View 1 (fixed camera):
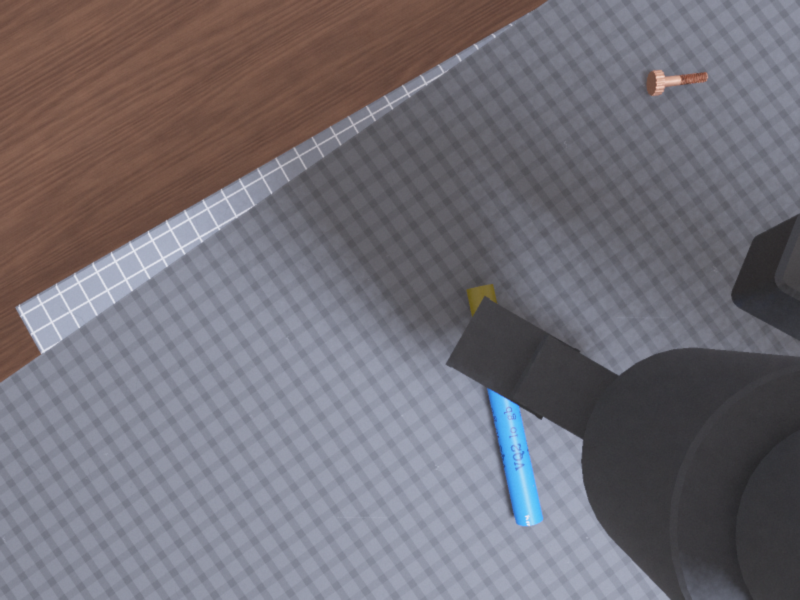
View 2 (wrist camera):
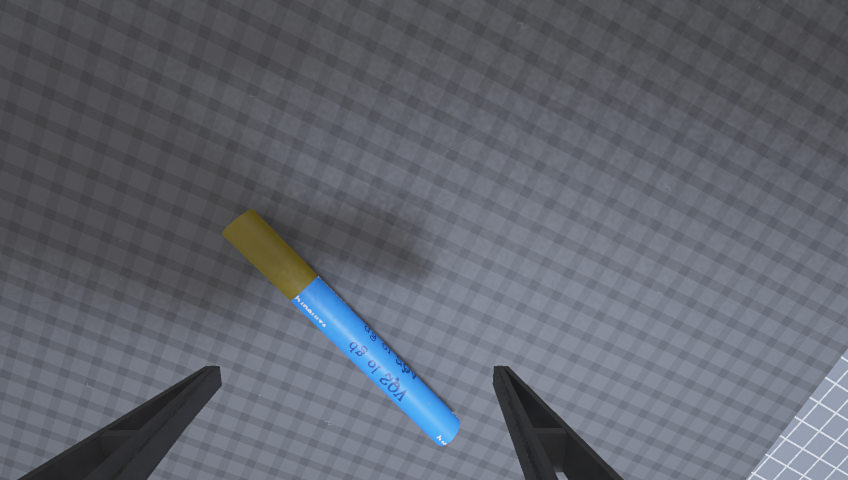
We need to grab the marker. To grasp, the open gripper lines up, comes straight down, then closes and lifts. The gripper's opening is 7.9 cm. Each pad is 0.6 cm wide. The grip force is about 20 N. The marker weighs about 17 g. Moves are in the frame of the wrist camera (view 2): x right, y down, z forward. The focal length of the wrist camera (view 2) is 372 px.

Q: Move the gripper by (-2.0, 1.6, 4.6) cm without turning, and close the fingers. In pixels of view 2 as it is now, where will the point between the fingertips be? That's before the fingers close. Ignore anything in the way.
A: (329, 373)

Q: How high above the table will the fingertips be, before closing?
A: 2.8 cm

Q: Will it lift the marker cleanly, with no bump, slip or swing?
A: No
